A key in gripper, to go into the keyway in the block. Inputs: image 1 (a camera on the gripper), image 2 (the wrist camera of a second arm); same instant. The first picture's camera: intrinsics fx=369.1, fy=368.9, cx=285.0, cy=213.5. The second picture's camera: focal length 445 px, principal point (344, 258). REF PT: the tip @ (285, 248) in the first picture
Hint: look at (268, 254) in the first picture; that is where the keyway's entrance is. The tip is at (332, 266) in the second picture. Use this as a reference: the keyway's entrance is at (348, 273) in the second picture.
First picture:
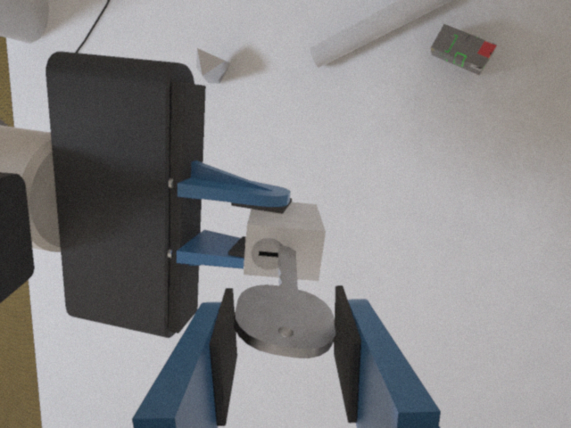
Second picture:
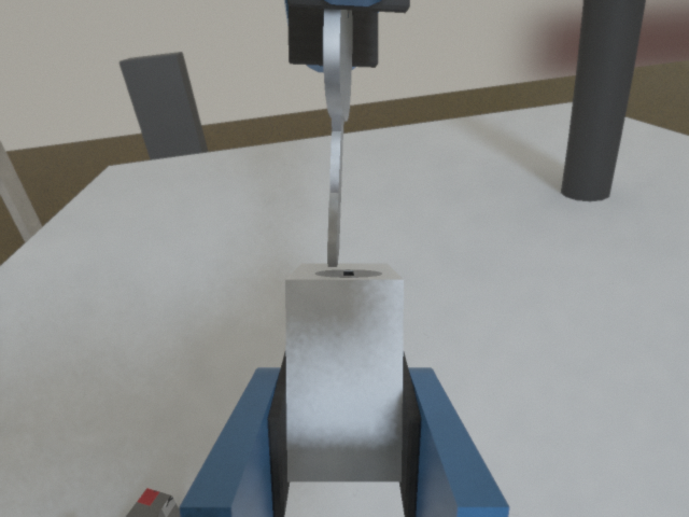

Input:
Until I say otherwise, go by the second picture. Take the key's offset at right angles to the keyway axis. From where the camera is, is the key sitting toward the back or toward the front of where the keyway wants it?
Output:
back
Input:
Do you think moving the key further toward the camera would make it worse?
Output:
No
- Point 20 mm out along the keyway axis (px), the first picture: (266, 277)
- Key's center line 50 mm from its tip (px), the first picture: (284, 328)
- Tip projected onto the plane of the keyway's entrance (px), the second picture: (332, 269)
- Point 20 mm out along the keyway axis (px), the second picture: (348, 172)
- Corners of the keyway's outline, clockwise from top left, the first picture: (258, 250), (278, 252), (278, 257), (258, 255)
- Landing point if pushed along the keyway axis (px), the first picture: (285, 247)
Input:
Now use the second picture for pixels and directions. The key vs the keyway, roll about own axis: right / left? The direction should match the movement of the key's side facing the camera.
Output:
Left
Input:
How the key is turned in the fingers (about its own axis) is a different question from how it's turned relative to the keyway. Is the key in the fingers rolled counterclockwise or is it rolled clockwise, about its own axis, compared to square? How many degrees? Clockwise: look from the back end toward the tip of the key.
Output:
Clockwise, 12.0 degrees
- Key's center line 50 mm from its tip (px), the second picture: (340, 23)
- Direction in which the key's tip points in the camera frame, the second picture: [-0.04, 0.99, 0.10]
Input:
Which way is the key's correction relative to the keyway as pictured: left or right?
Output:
Right
